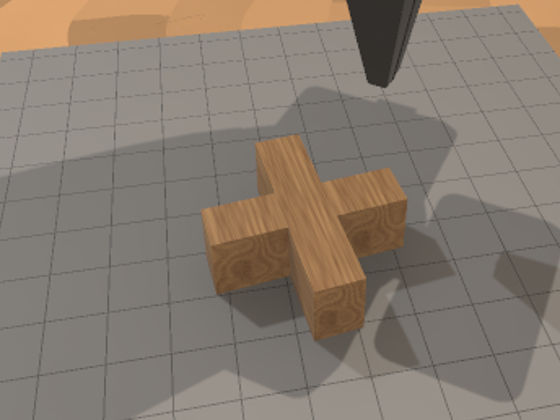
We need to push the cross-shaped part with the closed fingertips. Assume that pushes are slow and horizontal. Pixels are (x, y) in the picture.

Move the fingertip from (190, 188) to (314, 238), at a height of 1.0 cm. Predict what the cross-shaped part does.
It slides along with almost no turn.
